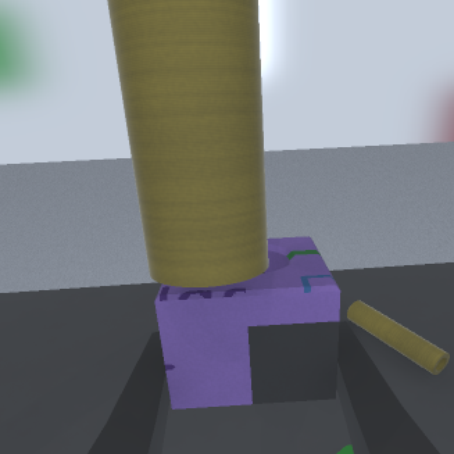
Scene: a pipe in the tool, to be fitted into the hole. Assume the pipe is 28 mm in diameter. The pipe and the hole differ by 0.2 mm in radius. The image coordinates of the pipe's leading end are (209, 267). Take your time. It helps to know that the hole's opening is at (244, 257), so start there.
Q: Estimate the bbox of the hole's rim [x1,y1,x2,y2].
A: [198, 244, 289, 273]

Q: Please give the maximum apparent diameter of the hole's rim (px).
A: 92 px

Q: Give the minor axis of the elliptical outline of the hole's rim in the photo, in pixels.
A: 29 px

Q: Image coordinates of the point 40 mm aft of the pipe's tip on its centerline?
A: (191, 74)

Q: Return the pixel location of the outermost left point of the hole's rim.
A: (198, 260)

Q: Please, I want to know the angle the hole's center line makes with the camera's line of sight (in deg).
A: 72 deg

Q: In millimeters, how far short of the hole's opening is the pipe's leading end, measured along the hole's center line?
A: 8.5 mm

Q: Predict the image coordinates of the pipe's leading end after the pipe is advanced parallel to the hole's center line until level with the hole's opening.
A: (212, 300)

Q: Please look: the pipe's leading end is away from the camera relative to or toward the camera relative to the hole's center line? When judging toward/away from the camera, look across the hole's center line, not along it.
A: Toward

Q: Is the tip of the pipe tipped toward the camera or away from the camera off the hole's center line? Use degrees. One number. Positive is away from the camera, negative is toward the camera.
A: -2

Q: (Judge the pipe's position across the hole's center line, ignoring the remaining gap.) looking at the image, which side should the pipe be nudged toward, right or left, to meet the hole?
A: right
